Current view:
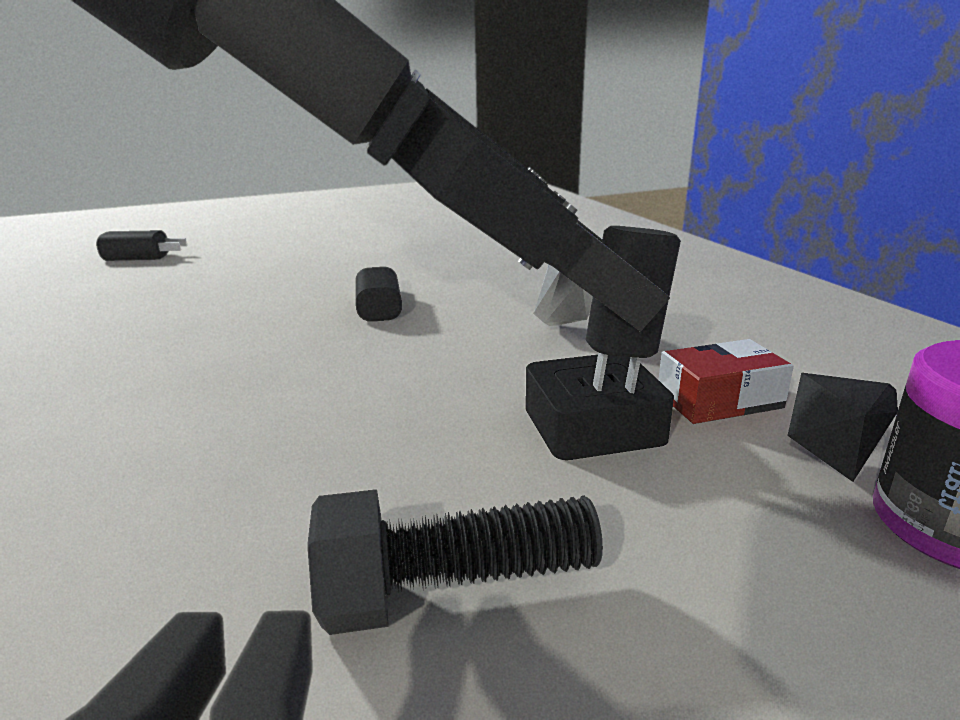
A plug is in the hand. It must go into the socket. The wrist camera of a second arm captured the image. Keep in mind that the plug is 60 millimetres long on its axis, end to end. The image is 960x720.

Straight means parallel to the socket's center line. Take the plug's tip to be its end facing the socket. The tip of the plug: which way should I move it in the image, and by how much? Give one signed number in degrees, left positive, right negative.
-6°
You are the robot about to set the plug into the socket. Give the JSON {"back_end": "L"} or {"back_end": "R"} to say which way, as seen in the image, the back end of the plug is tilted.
{"back_end": "R"}
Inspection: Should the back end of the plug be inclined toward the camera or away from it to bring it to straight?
The back end should be inclined 8° toward the camera.
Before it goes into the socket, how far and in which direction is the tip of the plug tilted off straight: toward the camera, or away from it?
8° toward the camera
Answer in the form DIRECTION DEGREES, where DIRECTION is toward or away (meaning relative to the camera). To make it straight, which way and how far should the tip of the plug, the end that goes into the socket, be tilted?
away 8
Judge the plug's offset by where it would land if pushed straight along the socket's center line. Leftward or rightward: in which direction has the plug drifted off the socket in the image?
Rightward
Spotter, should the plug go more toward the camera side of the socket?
No
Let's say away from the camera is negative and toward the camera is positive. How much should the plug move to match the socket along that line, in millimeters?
-10.4 mm
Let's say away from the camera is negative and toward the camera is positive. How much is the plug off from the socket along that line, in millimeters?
+10.4 mm
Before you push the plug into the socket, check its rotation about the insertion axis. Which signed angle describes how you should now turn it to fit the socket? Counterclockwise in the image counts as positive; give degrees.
+7°
